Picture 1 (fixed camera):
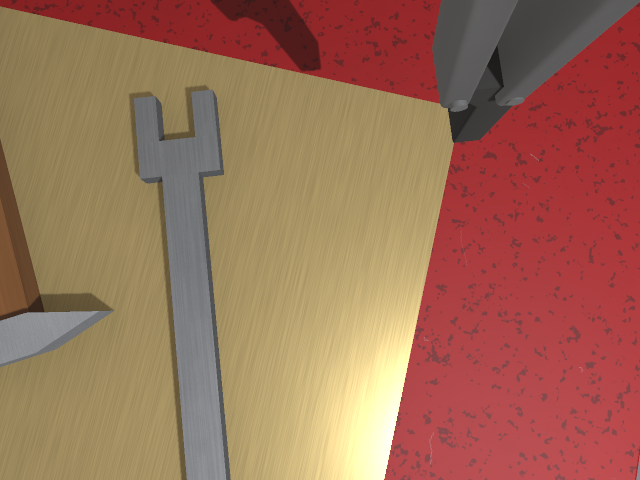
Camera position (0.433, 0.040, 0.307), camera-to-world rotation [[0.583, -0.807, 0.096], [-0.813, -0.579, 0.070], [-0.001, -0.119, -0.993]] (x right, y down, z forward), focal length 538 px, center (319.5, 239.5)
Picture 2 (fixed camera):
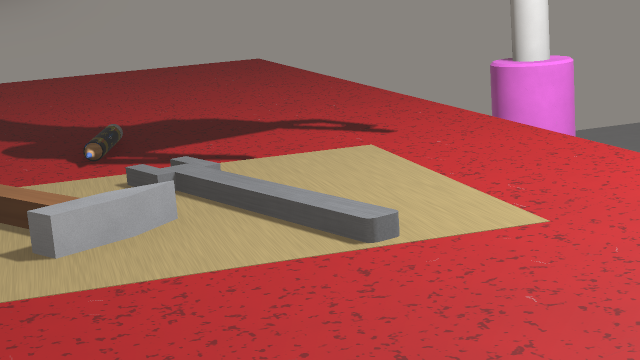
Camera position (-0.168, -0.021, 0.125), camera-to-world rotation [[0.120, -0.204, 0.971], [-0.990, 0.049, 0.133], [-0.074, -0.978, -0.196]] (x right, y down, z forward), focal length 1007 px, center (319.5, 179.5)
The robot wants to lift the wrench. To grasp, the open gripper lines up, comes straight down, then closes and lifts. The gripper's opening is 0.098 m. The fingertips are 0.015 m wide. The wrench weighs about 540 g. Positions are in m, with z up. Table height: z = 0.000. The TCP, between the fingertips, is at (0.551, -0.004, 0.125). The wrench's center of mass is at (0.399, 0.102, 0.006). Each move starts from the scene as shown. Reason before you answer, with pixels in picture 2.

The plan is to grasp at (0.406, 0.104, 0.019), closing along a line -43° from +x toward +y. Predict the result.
Open fingertips: (168, 182) and (304, 153)
Their height above the table: 0.019 m
Way in: clear.
Between the pads: nothing. They close 0.007 m short of it.
Answer: The fingers miss it, and close on air.

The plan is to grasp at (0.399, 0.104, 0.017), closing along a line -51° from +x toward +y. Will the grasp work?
Open fingertips: (160, 187) and (309, 160)
Their height above the table: 0.017 m
Way in: clear.
Between the pads: nothing. They close 0.005 m short of it.
Answer: No.

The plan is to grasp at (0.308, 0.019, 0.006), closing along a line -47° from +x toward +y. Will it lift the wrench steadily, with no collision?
Open fingertips: (290, 245) and (447, 205)
Their height above the table: 0.006 m
Way in: clear.
The fingers overlap it by 0.006 m from their tips.
Width at the pads: 0.020 m
Once gripped, the pads press on it head-on.
Weight: about 540 g
Center of mass: (242, 191), 0.123 m horizontally from the middle of where it's gripped
That's more twist than the pads can resist.
Answer: No.
